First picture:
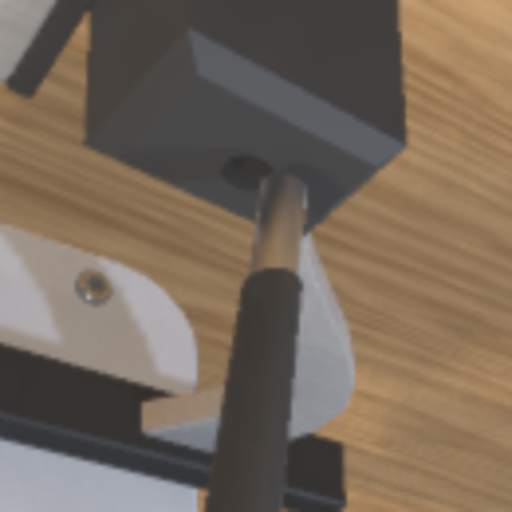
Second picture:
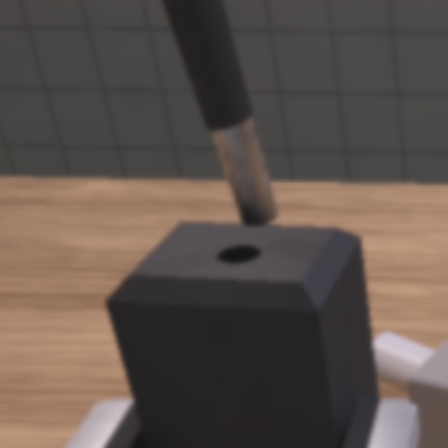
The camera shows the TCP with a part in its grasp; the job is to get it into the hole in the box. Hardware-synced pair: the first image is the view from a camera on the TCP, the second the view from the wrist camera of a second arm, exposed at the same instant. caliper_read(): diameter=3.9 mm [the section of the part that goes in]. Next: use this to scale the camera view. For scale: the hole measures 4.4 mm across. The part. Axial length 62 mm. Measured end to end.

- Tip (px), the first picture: (284, 187)
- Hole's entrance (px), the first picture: (248, 173)
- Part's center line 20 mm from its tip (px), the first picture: (259, 385)
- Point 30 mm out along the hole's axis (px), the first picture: (251, 480)
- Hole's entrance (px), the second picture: (239, 254)
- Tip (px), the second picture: (260, 218)
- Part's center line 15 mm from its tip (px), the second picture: (214, 70)
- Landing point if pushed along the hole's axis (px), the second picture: (264, 242)
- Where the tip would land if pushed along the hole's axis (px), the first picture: (284, 163)

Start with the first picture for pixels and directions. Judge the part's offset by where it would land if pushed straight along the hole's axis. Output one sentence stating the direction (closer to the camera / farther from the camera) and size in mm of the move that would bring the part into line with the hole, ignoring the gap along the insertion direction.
Move it 2 mm farther from the camera.

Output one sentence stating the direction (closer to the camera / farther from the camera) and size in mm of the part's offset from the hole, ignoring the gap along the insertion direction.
The part is 2 mm closer to the camera.

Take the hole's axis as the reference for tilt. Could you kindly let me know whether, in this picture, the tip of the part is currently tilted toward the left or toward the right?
The tip is tilted toward the right.

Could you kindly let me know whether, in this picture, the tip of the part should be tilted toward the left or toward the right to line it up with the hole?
The tip should be tilted toward the left.

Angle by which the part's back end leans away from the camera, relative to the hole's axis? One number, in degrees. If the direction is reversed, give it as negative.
-1
